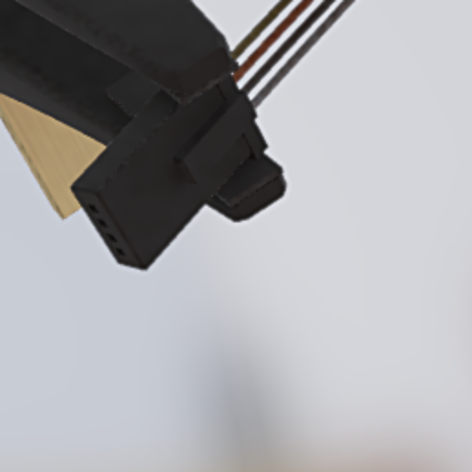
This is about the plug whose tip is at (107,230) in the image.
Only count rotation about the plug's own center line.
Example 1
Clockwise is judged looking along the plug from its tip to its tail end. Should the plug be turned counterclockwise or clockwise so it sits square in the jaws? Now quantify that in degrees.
5° clockwise
